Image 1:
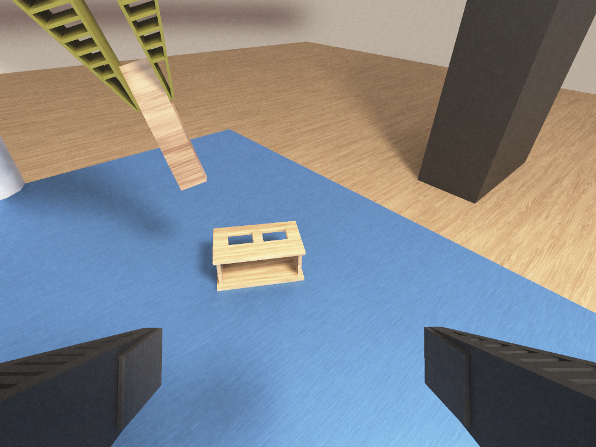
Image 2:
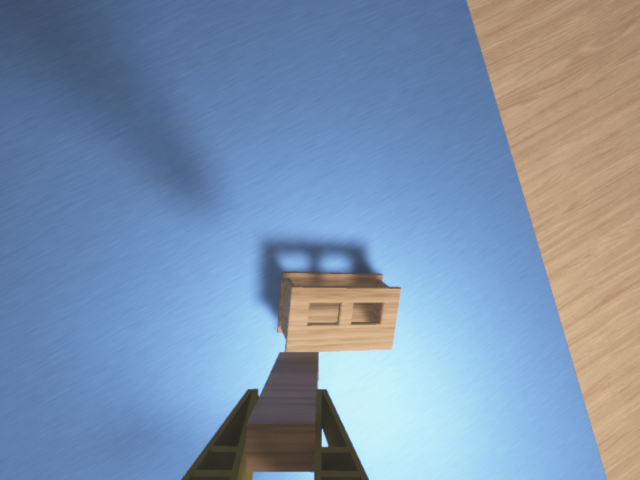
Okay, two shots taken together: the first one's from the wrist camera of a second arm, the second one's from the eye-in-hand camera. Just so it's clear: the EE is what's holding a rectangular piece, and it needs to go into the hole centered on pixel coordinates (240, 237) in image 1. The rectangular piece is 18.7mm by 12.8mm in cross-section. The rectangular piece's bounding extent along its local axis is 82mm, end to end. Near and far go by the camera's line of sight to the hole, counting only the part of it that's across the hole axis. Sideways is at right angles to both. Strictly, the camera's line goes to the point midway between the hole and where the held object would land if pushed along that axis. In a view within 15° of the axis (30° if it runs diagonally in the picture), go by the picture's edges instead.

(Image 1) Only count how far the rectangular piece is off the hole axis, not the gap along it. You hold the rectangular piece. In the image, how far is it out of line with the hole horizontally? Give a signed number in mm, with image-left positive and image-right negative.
+28 mm
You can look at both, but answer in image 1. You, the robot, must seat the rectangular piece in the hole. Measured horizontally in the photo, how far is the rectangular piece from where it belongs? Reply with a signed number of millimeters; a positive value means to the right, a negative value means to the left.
-28 mm
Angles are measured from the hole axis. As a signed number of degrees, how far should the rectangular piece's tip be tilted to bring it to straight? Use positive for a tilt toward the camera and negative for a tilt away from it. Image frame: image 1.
-15°
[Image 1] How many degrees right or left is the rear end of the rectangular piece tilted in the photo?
16° left.
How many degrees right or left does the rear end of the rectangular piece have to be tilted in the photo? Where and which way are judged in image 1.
16° right.
